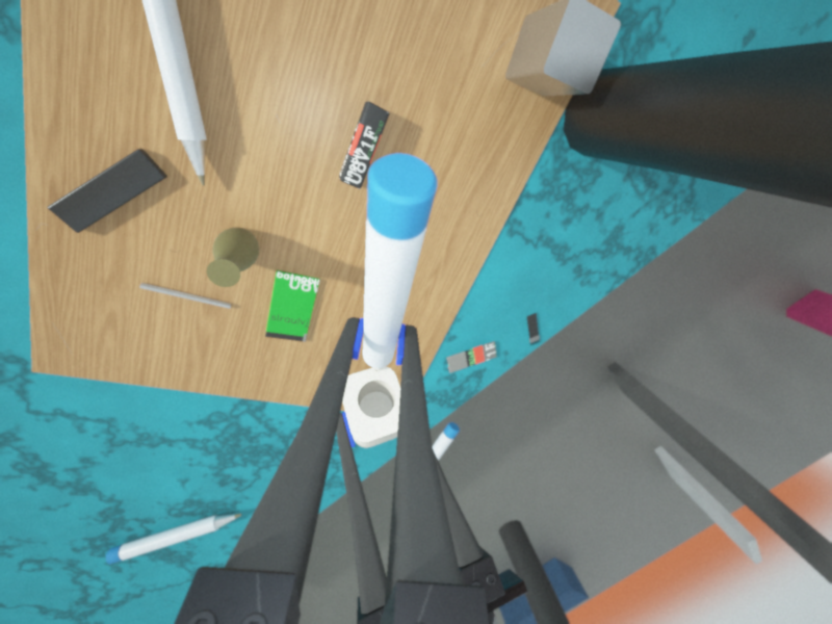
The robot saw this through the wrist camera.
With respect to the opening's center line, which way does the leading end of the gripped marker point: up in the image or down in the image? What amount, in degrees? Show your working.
Leading end at [376, 370]
50 mm back along its center line: [381, 333]
If it were straight, that would be at [377, 334]
The difference has a component of 0.9 px up in the image
At about 2.24 px/mm, that's 0.9 / 2.24 = 0.4 mm
Its rear end leans asin(0.4 / 50) = 0° that way
Final answer: 0°

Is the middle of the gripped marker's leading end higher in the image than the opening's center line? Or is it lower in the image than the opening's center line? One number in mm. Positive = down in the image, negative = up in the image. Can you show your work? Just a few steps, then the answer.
Leading end at [376, 370], opening at [376, 398]
Gap along the axis ≈ 0.1 mm
Pushed straight in, it lands at [376, 370]
Its miss has a component of 28.4 px up in the image
Scale that way ≈ 1.86 px/mm
Offset = 28.4 / 1.86 = 15.3 mm
Final answer: -15.3

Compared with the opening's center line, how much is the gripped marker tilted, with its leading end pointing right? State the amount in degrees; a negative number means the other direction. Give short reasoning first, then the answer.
Leading end at [376, 370]
50 mm back along its center line: [381, 333]
If it were straight, that would be at [377, 334]
The difference has a component of 3.6 px right
At about 2.44 px/mm, that's 3.6 / 2.44 = 1.5 mm
Its rear end leans asin(1.5 / 50) = 2° that way, so its leading end points left
Final answer: -2
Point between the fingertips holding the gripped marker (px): [382, 324]
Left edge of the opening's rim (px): [357, 398]
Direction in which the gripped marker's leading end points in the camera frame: [-0.14, 0.45, 0.88]
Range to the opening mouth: 18.6 cm
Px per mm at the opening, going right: 1.9
